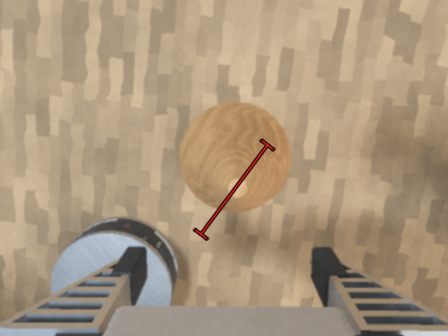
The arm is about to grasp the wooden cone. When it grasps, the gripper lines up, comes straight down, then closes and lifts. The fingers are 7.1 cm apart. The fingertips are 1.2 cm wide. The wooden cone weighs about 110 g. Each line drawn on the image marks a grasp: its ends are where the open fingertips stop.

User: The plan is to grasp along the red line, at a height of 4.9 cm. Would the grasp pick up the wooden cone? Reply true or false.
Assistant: true
